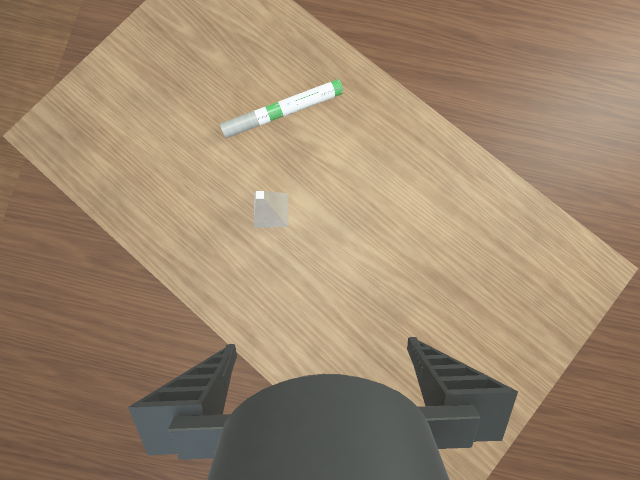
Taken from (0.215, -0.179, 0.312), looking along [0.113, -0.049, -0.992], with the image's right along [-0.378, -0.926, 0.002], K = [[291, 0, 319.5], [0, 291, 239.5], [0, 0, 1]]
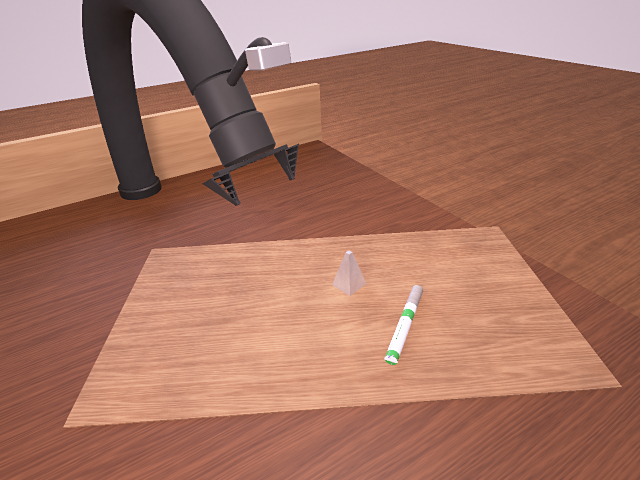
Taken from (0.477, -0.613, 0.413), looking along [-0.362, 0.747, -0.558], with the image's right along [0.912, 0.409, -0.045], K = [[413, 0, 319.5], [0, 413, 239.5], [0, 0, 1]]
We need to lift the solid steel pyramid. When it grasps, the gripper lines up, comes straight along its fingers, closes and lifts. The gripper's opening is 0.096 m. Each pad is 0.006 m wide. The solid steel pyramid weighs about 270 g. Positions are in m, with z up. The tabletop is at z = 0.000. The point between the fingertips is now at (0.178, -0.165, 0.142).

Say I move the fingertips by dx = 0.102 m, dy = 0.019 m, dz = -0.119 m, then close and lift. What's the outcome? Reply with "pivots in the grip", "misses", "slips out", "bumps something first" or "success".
misses

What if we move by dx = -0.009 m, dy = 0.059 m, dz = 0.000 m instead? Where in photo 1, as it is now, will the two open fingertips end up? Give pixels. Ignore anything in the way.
(140, 407) and (316, 400)

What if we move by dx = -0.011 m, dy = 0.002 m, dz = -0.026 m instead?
(251, 357) and (399, 351)

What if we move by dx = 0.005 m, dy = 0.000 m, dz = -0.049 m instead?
(253, 326) and (384, 321)

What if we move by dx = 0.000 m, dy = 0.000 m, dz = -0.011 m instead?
(241, 345) and (402, 339)

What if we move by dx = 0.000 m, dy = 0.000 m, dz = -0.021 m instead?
(245, 341) and (397, 335)

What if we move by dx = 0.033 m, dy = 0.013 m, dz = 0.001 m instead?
(194, 303) and (362, 296)

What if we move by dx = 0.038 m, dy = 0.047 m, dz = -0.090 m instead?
(199, 303) and (309, 299)

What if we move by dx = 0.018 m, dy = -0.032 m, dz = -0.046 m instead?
(287, 292) and (418, 287)
